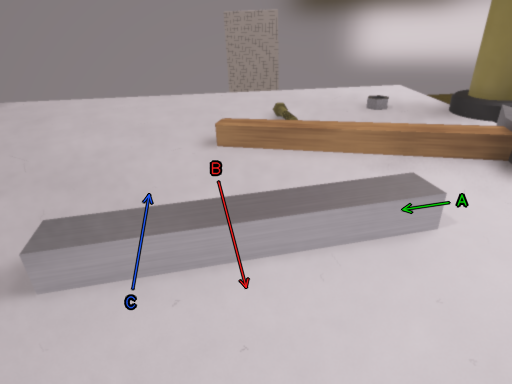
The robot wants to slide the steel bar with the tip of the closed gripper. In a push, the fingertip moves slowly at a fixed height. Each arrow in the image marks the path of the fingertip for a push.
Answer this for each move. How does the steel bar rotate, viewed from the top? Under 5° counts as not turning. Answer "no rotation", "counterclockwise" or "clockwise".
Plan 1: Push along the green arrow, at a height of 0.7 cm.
no rotation
